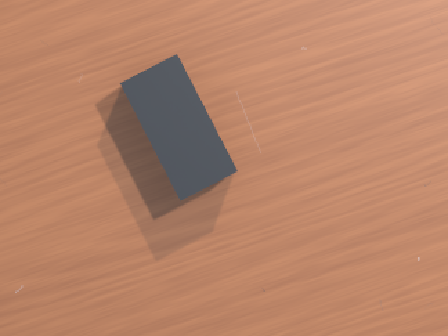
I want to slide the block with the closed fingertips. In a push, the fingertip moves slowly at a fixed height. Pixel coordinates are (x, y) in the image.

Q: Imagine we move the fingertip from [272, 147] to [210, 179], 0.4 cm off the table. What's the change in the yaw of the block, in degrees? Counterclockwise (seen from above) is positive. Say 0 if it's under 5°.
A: -26
